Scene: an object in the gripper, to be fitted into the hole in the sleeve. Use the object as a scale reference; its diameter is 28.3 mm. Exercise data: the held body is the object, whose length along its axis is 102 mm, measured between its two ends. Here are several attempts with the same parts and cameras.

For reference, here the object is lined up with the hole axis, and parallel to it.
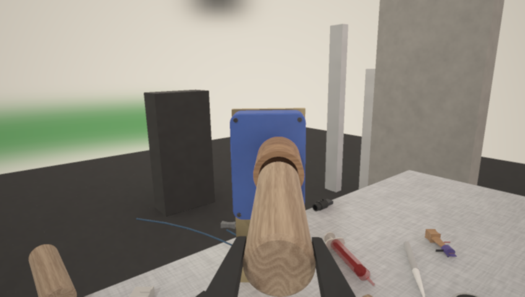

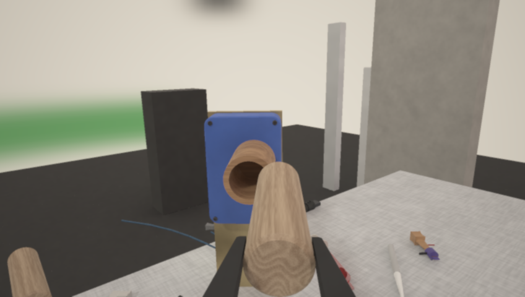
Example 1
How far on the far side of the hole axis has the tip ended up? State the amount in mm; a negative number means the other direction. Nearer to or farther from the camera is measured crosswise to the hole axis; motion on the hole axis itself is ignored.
-4.7

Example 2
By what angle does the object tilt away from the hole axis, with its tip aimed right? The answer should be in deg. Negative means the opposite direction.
0

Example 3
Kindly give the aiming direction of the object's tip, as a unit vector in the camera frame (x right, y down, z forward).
[0.06, -0.24, 0.97]

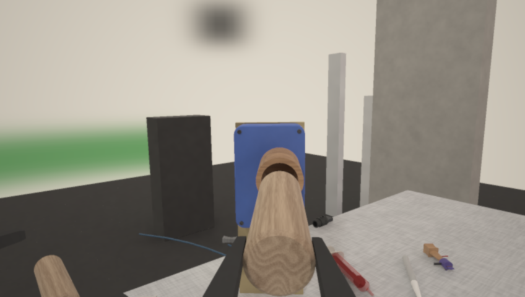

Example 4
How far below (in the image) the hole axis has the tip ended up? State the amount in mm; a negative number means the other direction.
0.0

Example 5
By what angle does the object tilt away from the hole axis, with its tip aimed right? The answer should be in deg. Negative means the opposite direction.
0

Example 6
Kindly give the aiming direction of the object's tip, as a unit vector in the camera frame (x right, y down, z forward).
[0.07, -0.15, 0.99]

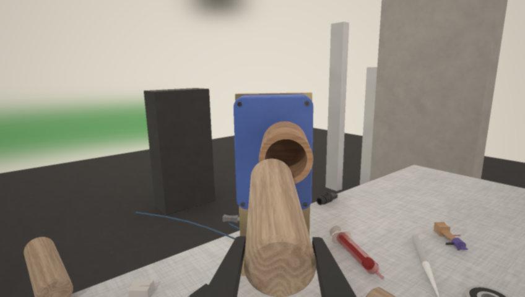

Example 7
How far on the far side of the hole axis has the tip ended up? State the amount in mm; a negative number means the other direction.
12.4

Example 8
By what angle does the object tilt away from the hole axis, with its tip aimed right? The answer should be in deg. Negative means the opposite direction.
-3

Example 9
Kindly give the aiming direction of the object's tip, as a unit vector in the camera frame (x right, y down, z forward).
[0.00, -0.26, 0.97]

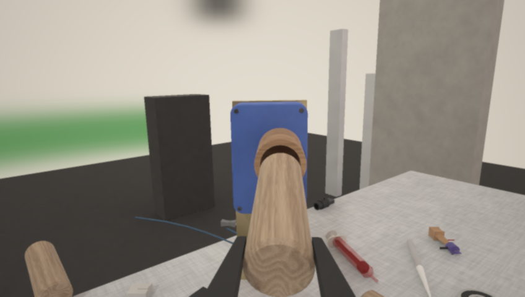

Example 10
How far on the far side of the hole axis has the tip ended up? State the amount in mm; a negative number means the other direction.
2.6

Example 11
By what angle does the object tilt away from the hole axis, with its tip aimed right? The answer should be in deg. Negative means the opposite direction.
1

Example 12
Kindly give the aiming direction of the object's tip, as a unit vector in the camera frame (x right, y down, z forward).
[0.07, -0.31, 0.95]
